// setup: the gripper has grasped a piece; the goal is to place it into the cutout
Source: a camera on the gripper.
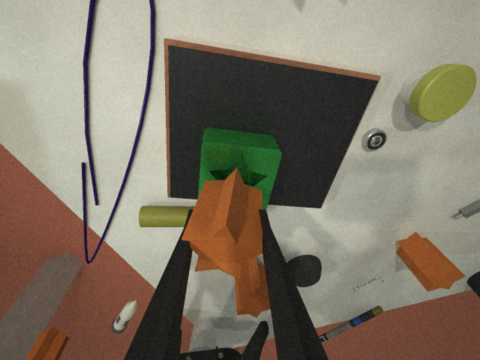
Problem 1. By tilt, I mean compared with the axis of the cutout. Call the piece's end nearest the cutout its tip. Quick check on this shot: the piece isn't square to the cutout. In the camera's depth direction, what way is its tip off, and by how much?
Away from the camera, 2°
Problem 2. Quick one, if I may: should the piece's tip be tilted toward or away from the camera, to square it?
Toward
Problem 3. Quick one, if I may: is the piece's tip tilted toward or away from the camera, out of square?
Away
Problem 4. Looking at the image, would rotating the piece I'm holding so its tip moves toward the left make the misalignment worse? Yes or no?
No
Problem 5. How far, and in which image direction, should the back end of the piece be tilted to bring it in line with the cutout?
9° to the right
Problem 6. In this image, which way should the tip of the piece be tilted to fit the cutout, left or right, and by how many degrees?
Left, 9 degrees
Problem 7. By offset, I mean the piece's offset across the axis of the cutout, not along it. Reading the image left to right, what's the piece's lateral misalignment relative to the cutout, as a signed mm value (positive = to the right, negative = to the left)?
-3.9 mm
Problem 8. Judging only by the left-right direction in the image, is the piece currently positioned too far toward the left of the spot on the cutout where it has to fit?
Yes
